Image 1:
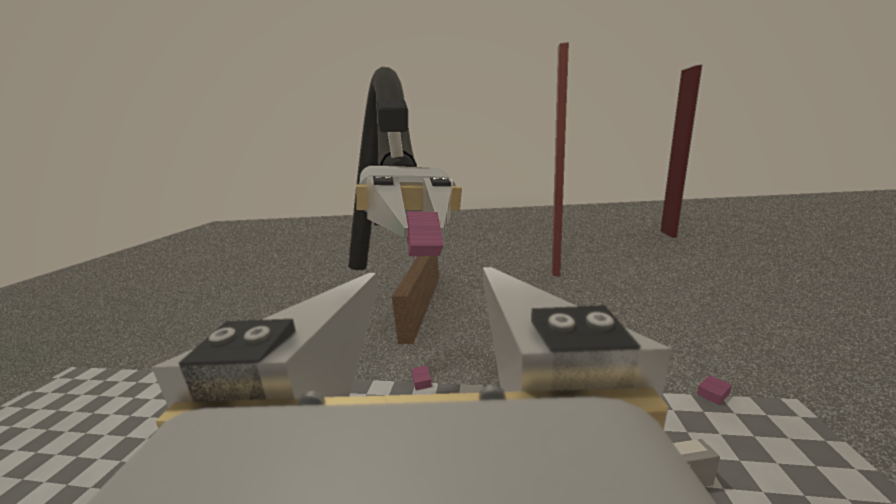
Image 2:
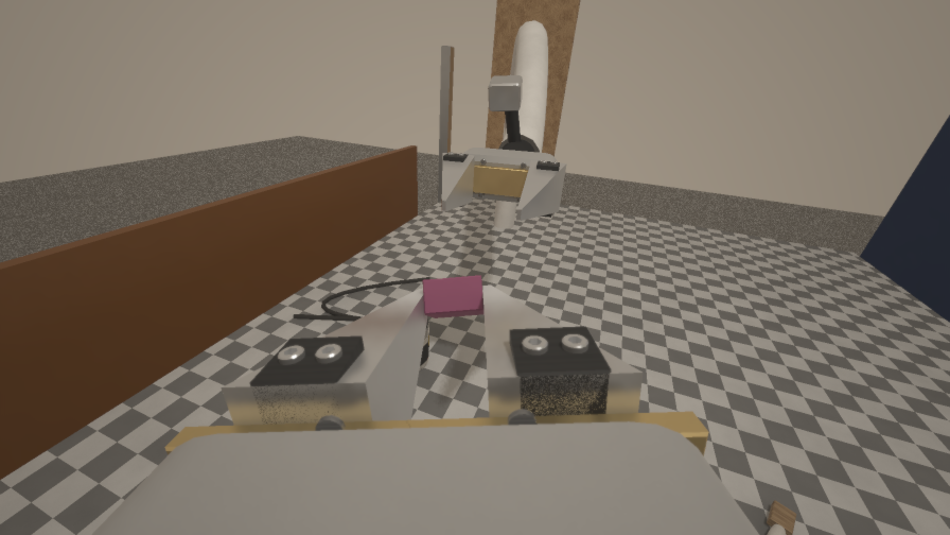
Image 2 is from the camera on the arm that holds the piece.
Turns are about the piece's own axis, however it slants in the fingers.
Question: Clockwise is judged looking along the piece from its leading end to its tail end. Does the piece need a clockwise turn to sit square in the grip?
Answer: No
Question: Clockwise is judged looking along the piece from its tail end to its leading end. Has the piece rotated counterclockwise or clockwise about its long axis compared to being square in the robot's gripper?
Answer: Counterclockwise
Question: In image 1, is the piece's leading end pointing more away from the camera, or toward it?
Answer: Toward
